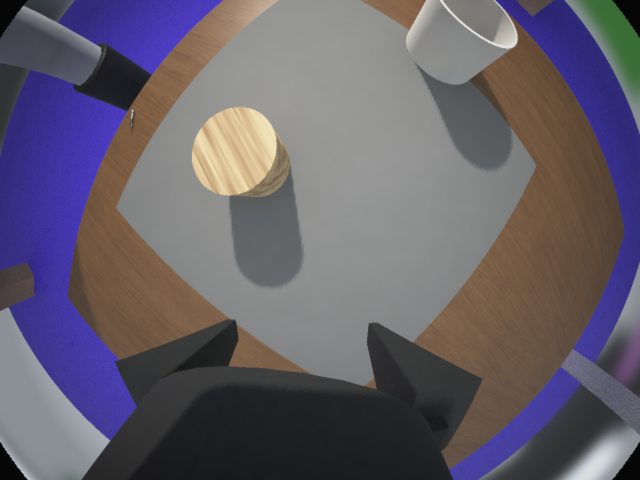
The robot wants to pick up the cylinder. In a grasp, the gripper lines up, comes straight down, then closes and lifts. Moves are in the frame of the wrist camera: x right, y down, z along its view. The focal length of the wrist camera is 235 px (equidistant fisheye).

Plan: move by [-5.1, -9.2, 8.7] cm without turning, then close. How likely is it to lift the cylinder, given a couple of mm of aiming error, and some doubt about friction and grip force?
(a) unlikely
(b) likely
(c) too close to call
c

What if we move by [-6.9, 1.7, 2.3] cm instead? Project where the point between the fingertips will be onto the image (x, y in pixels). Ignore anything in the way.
[208, 336]

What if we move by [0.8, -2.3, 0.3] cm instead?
[315, 291]

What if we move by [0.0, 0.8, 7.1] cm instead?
[307, 310]

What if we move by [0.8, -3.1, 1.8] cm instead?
[315, 273]
